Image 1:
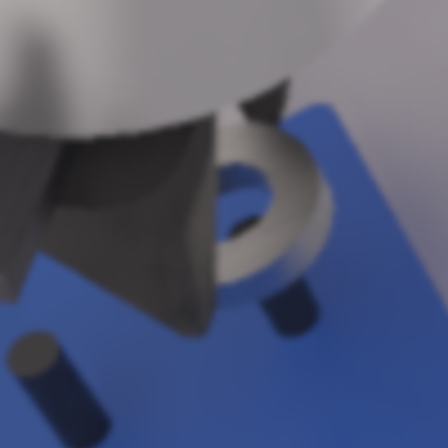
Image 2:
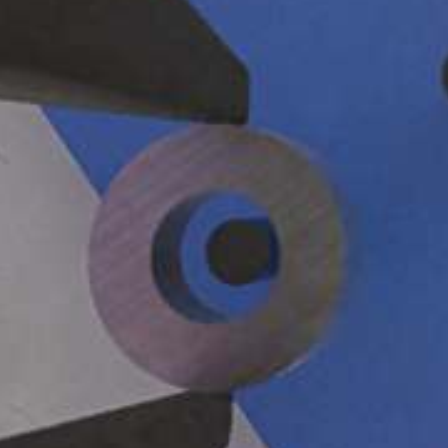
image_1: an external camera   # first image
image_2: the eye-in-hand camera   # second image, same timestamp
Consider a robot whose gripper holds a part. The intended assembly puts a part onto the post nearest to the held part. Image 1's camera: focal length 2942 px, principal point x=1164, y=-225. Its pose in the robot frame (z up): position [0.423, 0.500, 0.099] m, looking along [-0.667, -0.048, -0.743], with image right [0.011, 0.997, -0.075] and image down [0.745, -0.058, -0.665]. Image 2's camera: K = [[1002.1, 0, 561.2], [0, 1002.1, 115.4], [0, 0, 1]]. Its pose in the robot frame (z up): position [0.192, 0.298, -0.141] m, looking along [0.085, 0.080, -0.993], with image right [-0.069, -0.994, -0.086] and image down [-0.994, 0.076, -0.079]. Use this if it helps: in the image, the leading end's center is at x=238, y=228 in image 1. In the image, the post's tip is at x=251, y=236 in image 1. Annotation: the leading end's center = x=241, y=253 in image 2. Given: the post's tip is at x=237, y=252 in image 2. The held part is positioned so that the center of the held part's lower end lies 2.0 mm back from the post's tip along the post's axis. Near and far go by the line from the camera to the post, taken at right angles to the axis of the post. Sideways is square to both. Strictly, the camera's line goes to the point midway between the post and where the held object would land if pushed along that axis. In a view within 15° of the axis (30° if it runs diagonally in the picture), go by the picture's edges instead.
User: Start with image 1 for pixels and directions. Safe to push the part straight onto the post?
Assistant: Yes. It's lined up and straight, so push it straight on.
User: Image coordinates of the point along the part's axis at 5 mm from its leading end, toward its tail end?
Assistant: x=227, y=209
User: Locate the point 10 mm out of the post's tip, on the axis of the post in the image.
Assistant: x=230, y=197
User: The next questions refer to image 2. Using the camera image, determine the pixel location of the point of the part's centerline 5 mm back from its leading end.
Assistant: x=222, y=255
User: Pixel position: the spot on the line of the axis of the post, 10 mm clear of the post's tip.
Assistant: x=197, y=257
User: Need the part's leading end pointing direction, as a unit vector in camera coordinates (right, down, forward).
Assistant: [0.09, 0.08, 0.99]
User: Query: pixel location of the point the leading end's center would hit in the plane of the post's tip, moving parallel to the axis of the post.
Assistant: x=248, y=252
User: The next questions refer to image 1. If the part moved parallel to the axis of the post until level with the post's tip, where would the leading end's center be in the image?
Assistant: x=242, y=236
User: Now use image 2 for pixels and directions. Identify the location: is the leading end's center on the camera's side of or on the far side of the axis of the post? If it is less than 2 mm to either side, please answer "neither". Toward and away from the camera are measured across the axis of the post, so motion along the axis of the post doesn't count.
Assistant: neither
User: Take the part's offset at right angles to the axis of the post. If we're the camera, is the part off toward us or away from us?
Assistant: toward us
